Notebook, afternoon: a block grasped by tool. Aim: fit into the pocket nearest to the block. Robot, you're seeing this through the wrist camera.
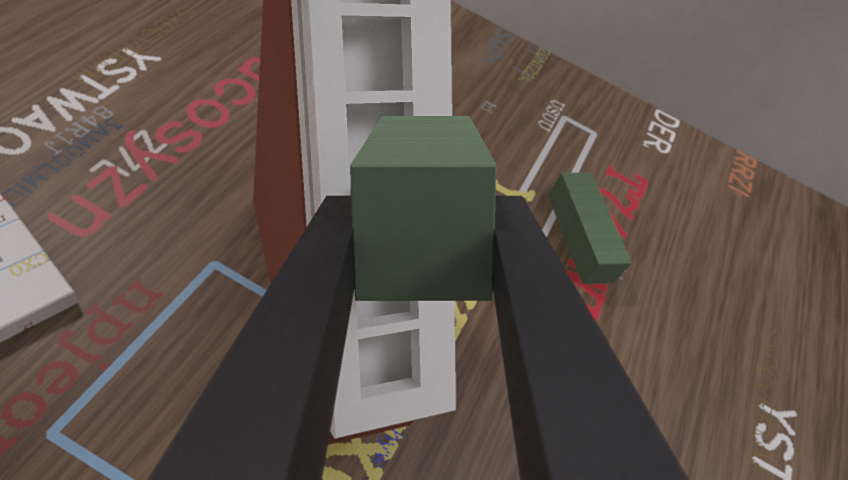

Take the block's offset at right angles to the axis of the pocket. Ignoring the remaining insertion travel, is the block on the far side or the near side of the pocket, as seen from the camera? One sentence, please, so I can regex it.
It is on the near side.
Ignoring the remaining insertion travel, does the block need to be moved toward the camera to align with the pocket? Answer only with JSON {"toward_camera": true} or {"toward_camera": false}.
{"toward_camera": false}
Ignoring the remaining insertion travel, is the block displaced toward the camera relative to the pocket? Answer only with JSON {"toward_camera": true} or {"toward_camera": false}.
{"toward_camera": true}
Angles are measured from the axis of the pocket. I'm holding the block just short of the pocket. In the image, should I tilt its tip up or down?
Down
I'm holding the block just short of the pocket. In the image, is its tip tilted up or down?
Up
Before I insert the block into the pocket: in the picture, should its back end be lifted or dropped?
Lifted
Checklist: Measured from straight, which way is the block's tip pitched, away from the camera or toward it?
The tip is pitched 22° away from the camera.
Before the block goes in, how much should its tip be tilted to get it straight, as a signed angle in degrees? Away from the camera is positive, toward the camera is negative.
-22°
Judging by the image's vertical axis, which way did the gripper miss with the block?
Down
